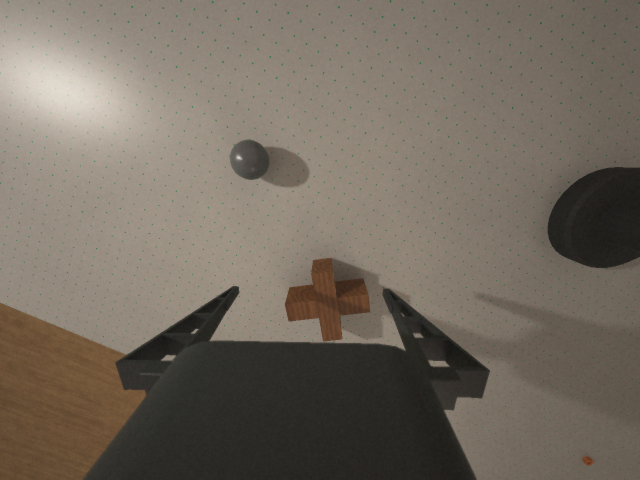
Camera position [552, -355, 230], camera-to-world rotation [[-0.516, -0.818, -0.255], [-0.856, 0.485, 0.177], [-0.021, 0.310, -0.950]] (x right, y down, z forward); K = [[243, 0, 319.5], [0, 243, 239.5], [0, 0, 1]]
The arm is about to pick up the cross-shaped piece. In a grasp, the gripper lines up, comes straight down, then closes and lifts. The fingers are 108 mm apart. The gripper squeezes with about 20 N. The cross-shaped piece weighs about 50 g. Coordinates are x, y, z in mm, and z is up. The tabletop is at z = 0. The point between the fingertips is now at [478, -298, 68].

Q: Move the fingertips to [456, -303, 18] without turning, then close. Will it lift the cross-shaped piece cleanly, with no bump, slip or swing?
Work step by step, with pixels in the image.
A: Open fingertips: [274, 279] and [386, 280]
Their height above the table: 18 mm
Way in: clear.
The fingers overlap it by 14 mm from their tips.
Width at the pads: 19 mm
Once gripped, the pads press on it head-on.
Weight: about 50 g
Center of mass: [327, 299], 23 mm horizontally from the middle of where it's gripped
The pads can hold that.
Answer: Yes.

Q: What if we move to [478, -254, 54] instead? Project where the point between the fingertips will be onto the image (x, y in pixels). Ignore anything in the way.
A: [266, 305]

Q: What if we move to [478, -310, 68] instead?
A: [324, 284]

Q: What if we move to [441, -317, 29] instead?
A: [351, 290]

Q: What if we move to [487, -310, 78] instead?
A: [317, 280]

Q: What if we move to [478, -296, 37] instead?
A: [310, 273]

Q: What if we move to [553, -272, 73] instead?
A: [219, 227]

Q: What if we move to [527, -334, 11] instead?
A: [319, 198]

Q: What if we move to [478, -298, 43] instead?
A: [312, 275]
